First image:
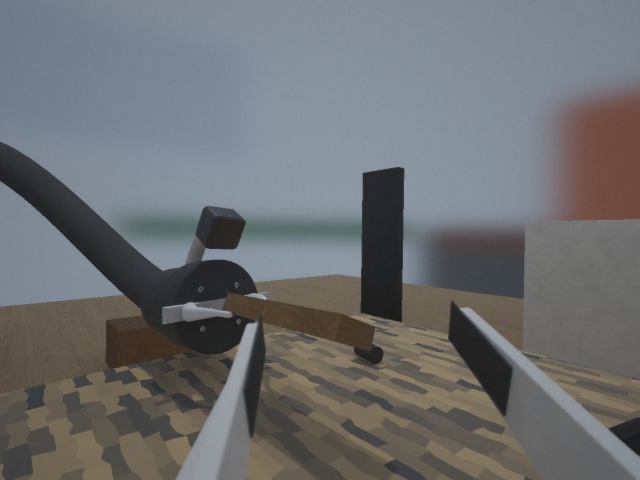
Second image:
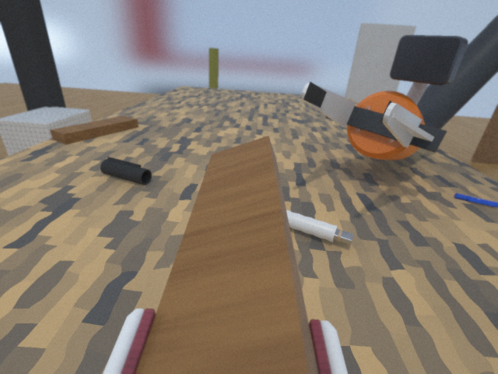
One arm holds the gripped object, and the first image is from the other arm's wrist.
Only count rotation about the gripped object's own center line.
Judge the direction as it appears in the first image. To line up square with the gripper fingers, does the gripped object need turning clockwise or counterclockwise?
Counterclockwise
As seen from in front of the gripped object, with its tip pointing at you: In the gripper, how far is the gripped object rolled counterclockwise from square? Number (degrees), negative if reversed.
-23
